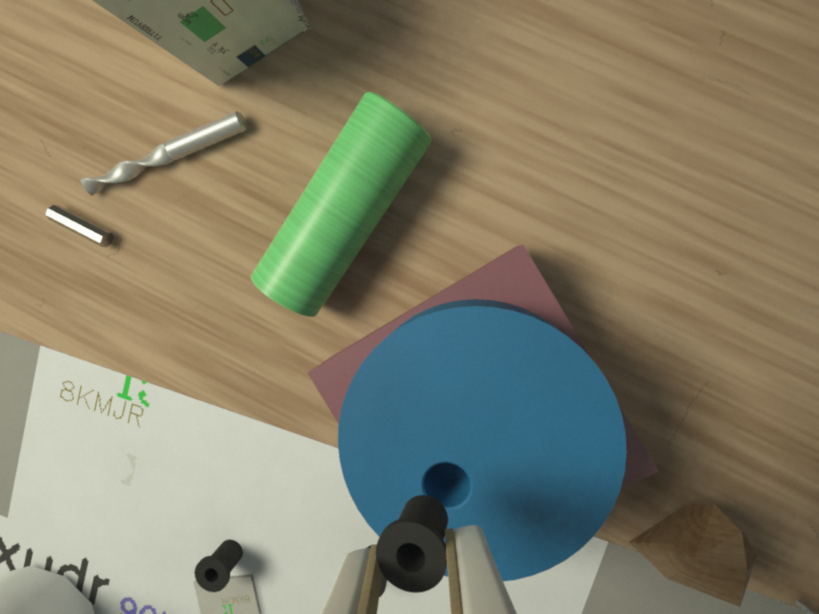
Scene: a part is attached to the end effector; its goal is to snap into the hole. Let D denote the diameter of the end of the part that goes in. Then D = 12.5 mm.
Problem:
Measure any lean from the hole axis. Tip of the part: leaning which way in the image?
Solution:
Right
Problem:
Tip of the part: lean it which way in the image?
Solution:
Left
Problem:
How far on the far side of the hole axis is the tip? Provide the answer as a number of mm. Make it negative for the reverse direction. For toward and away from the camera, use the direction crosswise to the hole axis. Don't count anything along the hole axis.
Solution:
-5.6
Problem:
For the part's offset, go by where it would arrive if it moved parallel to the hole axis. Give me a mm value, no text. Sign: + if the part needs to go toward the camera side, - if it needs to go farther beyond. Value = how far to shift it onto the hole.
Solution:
-5.6
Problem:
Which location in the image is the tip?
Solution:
(425, 517)
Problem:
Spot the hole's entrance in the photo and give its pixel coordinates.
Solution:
(446, 486)
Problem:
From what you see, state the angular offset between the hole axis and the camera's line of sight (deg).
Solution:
26°
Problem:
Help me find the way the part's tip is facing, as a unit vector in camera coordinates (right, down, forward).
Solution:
[0.22, -0.06, 0.97]
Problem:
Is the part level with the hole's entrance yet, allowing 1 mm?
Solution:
No
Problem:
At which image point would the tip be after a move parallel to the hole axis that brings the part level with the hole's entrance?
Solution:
(434, 467)
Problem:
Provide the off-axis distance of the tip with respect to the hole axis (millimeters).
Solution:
7.5 mm
